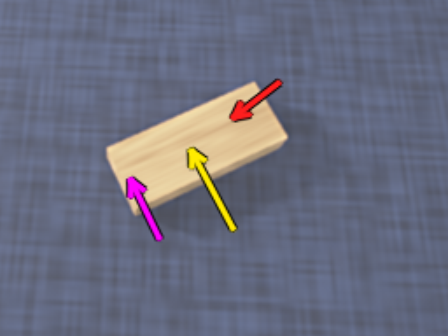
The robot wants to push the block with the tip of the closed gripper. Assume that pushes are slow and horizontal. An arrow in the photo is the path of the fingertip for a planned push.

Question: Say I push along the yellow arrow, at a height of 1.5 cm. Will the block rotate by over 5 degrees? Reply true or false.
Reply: true
